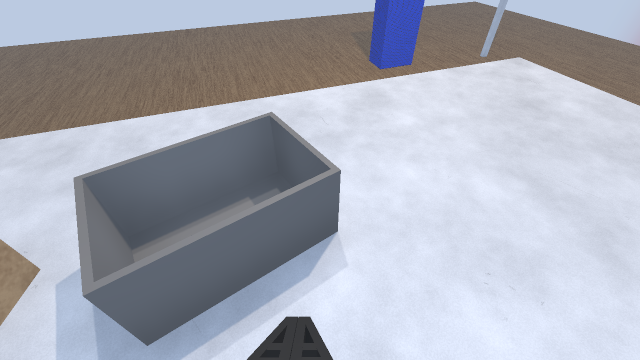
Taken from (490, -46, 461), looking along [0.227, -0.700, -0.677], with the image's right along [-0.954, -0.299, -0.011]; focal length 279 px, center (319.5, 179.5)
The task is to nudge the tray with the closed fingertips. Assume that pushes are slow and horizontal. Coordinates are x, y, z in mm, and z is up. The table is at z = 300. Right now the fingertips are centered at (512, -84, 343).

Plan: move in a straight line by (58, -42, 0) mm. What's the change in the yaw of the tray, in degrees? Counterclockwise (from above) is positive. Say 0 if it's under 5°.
0

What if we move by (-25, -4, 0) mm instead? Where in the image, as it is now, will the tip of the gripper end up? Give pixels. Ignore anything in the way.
(361, 335)

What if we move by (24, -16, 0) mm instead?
(261, 274)
